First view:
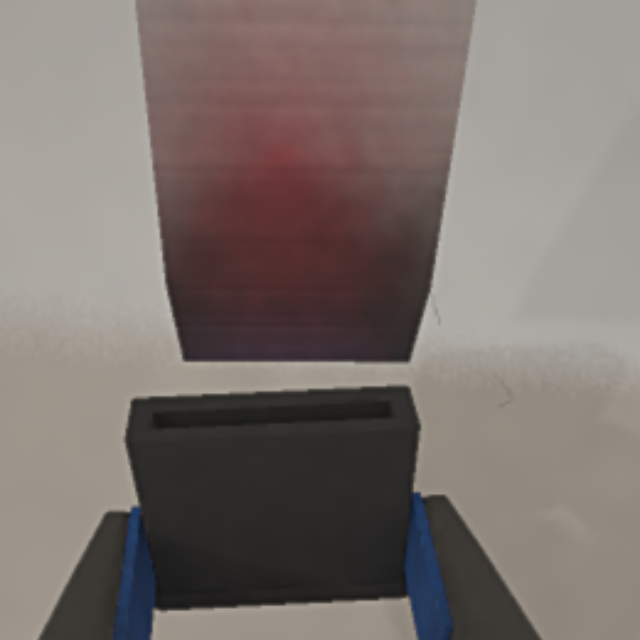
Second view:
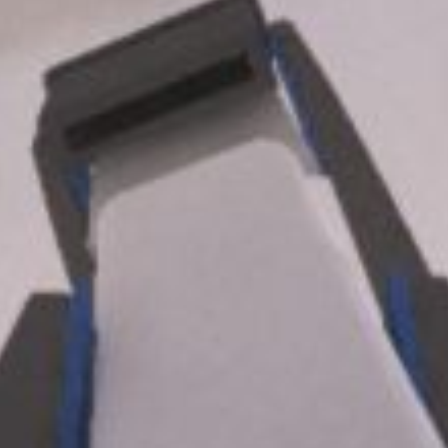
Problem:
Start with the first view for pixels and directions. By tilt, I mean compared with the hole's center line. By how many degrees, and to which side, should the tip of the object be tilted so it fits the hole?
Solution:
2° to the right

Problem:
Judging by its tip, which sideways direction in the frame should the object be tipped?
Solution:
Right

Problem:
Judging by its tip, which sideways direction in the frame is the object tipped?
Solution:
Left

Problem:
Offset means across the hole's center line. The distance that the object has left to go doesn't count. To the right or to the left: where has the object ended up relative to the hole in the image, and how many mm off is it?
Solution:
To the right, 2.9 mm

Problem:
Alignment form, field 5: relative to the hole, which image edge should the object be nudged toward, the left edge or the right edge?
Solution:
Left edge

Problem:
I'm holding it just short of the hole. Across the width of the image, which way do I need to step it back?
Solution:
To the left.

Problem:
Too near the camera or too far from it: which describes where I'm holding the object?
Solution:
Too near the camera.

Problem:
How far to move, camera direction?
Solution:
2.0 mm away from the camera.

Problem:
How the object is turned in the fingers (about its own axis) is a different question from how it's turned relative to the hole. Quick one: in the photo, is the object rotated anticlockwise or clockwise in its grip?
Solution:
It's rotated anticlockwise in its grip.
